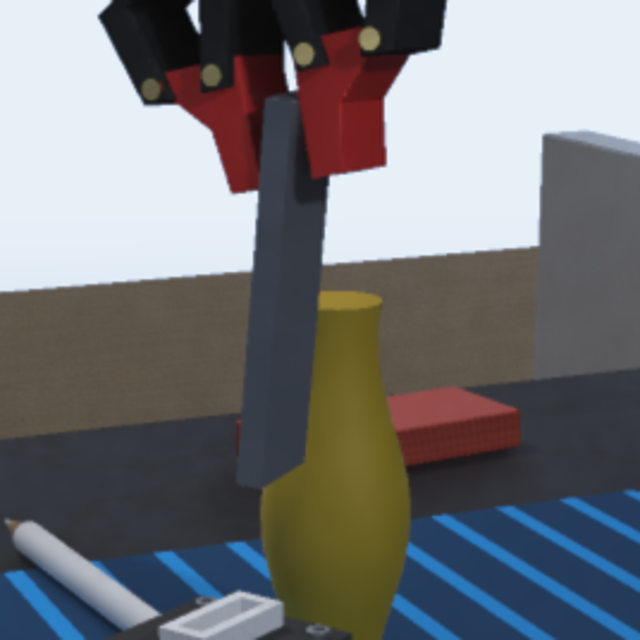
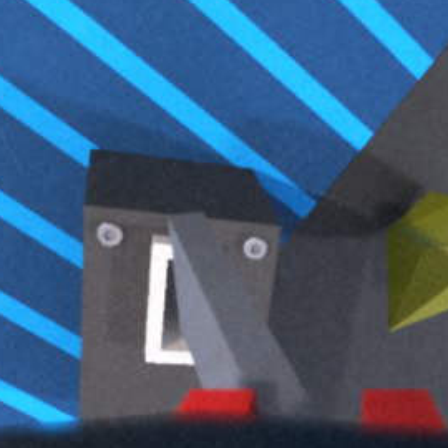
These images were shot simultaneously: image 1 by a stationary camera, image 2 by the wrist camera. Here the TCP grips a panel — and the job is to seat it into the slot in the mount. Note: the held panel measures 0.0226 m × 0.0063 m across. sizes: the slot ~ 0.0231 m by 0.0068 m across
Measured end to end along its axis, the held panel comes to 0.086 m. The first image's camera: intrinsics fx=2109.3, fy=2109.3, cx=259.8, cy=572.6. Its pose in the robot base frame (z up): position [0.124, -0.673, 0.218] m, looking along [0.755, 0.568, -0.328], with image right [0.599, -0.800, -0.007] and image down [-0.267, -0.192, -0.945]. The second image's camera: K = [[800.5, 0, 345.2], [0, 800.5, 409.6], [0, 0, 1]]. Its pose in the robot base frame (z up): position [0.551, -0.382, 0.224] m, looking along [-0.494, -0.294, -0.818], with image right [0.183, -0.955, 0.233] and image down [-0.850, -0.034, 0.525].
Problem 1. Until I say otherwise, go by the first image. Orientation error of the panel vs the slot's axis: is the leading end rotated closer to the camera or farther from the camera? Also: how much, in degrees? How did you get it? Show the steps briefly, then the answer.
If it were straight, the panel would be seen about 74° from end-on
It's seen about 70° from end-on
Its back end leans 74 - 70 = 4° closer to the camera, so its leading end points farther from the camera
So: Farther, 4°
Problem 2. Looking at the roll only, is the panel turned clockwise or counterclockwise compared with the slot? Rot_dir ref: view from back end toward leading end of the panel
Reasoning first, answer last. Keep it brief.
Across its leading end, its midline runs from (258, 470) to (283, 476)
Matched to the slot, that would run from (259, 470) to (281, 477)
So it's rolled about 10° counterclockwise
So: Counterclockwise
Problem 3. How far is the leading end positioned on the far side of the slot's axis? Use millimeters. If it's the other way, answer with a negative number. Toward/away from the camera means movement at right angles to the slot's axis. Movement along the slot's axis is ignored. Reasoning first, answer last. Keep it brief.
The first image: leading end at (270, 473), slot at (221, 614)
The second image: leading end at (190, 271), slot at (178, 307)
Let g be the gap along the axis, d the offset away from the first image's camera, and s the offset to the right in the first image
s ≈ 11.4 mm
In the first image it looks 31.9 mm out along the axis: 0.94 g + 0.35 d = 31.9
In the second image it looks -6.3 mm out along the axis: 0.42 g - 0.82 d - 0.39 s = -6.3
Solving: g = 27.8 mm, d = 16.5 mm
So: 16.5
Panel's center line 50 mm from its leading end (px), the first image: (288, 259)
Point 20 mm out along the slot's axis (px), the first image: (220, 529)
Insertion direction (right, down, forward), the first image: [0.01, 0.94, 0.33]
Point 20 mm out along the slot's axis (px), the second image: (184, 347)
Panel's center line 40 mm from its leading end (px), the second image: (238, 376)
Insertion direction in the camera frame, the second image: [-0.23, -0.53, 0.82]
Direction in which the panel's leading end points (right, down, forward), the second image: [-0.33, -0.52, 0.79]
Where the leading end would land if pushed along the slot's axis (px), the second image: (181, 221)
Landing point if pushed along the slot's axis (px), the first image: (271, 589)
